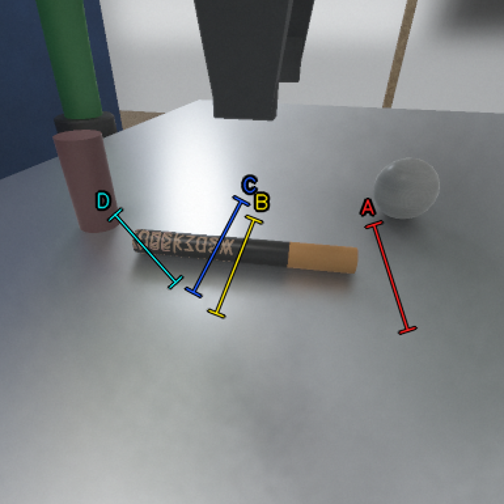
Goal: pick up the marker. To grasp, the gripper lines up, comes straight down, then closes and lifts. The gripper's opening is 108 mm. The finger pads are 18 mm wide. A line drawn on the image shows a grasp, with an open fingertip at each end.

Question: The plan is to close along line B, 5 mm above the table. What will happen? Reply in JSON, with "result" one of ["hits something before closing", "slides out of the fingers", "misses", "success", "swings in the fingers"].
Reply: {"result": "success"}
